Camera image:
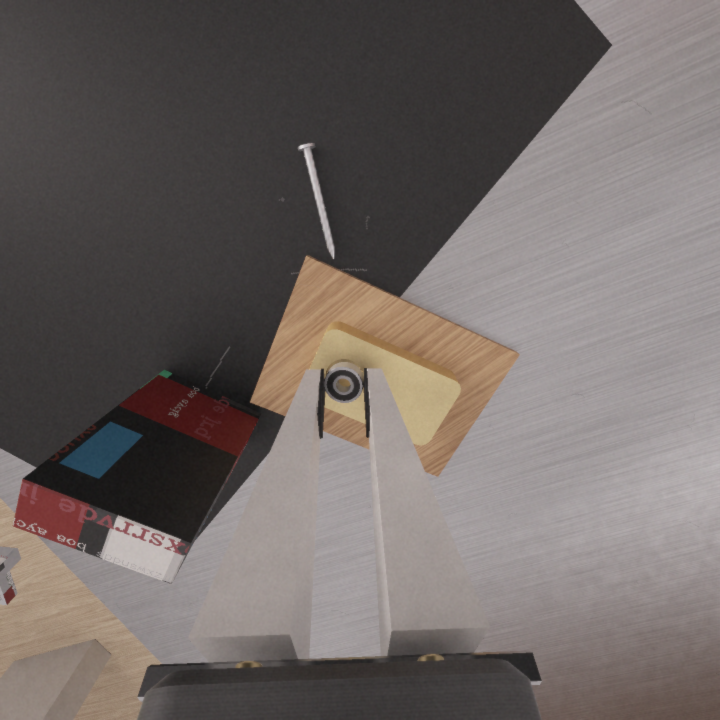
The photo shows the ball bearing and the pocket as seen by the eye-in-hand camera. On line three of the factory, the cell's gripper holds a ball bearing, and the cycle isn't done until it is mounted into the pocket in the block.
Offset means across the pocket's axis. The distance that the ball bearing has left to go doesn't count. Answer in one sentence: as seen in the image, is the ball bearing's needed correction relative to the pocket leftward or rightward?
Its needed correction is leftward.
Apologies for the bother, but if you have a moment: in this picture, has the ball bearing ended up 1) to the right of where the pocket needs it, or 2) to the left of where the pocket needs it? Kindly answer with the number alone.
1
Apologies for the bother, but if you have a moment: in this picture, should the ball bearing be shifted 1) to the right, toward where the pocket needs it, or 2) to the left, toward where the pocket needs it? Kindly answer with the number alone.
2
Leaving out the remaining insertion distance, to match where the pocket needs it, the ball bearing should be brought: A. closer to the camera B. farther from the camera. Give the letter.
B
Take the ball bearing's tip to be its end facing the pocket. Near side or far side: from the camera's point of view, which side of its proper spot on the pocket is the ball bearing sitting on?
Near side
